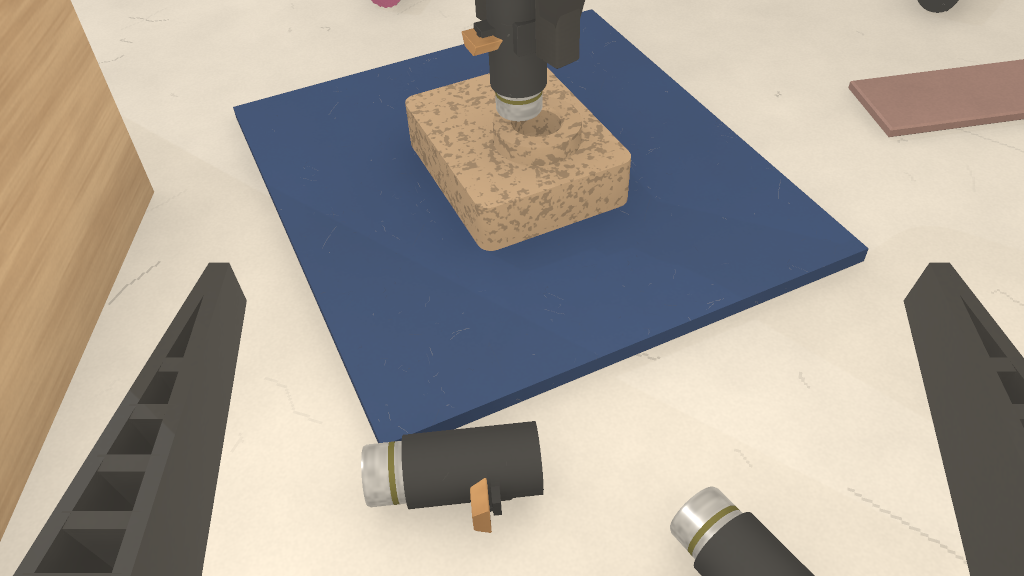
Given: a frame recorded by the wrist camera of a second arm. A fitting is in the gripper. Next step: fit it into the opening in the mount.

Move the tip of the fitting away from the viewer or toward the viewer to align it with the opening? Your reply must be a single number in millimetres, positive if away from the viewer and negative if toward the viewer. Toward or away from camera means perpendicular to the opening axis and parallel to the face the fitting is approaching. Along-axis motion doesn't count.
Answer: -2.4
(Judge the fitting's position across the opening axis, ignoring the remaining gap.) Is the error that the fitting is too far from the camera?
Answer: Yes
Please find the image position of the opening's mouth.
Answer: (537, 121)
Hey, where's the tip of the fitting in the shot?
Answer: (519, 108)
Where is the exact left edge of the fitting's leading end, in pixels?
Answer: (497, 108)
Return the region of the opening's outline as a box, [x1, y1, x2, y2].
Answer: [513, 107, 560, 135]
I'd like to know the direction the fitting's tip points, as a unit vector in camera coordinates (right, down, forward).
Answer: [0.03, 0.69, 0.72]
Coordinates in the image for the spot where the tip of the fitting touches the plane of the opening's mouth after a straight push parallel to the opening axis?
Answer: (519, 116)
